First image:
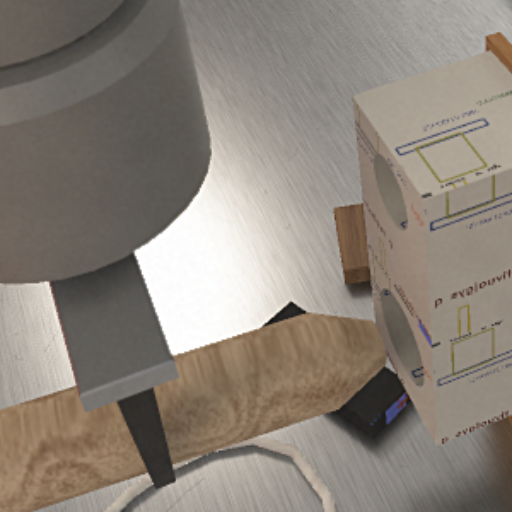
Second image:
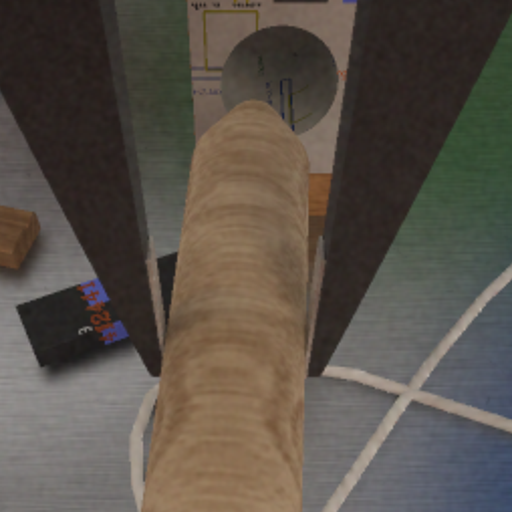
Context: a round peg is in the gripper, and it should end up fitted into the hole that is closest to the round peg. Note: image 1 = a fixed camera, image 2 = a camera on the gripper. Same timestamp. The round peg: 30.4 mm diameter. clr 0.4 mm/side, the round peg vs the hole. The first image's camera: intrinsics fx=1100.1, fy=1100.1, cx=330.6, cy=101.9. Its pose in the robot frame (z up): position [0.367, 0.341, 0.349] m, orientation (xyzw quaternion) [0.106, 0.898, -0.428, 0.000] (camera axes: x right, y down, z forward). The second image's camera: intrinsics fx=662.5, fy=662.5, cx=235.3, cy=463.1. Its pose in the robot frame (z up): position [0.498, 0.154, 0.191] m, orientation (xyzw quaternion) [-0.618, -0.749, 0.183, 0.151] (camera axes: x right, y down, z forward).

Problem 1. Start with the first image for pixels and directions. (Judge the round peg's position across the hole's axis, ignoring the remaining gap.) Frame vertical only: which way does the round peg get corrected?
Toward the bottom
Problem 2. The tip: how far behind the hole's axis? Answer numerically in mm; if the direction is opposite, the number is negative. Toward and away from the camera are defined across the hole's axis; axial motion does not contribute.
+9.6
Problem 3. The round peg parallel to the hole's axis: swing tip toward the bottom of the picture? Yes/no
No
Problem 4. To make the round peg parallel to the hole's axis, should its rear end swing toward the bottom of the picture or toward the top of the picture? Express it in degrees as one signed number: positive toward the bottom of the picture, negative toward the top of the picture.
+3
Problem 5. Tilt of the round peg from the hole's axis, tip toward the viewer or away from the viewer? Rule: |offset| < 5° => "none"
none
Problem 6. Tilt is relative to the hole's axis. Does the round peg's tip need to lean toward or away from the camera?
It needs to lean away from the camera.
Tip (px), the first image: (378, 342)
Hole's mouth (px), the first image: (401, 337)
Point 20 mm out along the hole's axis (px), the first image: (340, 360)
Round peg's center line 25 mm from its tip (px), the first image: (302, 367)
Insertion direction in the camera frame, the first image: [0.92, -0.30, 0.23]
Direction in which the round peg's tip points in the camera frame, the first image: [0.95, -0.26, 0.19]
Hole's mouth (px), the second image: (279, 86)
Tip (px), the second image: (254, 124)
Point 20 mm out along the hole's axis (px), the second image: (281, 136)
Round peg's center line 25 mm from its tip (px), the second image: (248, 188)
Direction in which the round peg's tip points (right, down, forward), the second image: [0.07, -0.88, 0.46]
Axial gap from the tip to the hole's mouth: 5.2 mm
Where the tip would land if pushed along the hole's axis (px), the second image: (253, 112)
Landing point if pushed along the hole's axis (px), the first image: (394, 336)
